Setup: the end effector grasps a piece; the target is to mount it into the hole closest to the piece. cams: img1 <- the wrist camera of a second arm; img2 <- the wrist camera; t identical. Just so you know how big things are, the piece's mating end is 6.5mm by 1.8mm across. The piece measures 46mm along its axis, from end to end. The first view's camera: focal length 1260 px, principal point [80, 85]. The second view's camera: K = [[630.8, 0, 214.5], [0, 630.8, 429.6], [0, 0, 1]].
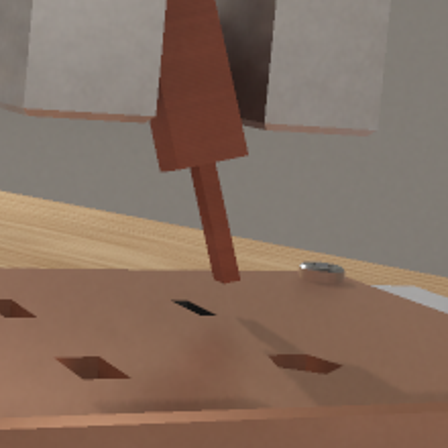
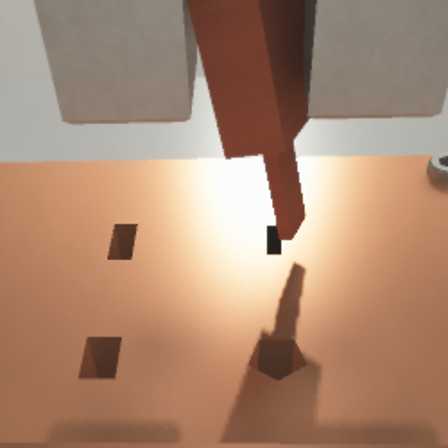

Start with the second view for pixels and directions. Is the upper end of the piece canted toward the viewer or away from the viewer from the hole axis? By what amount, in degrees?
Away, 11.4 degrees
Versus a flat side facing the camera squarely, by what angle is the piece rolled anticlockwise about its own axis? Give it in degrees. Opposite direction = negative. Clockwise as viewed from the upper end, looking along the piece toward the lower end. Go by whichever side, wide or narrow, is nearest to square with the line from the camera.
-21.1
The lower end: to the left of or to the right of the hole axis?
Right
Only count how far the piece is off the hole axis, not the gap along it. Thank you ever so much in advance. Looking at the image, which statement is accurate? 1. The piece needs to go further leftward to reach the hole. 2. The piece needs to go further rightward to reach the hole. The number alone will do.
1
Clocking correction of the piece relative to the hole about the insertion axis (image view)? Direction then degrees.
CCW 18.1 deg
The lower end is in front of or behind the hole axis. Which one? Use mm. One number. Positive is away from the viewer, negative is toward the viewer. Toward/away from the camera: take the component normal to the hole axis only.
-2.1
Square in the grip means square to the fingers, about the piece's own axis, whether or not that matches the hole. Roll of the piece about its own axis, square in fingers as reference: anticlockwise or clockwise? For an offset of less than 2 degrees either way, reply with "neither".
Clockwise
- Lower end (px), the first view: [226, 280]
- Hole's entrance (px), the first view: [193, 307]
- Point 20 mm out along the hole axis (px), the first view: [210, 123]
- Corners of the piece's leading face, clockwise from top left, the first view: [213, 279], [229, 276], [240, 280], [224, 284]
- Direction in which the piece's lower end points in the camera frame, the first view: [0.20, 0.98, -0.07]
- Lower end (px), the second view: [293, 228]
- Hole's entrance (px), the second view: [273, 240]
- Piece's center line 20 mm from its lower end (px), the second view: [262, 62]
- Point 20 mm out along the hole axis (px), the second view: [279, 93]
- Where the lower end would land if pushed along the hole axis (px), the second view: [291, 250]
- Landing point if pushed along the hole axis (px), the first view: [224, 312]
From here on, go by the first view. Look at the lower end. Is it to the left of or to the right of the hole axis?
Right
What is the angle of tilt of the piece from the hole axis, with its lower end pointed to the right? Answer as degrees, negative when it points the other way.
17.2
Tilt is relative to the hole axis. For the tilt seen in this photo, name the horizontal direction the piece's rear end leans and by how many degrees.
Left, 17.2°
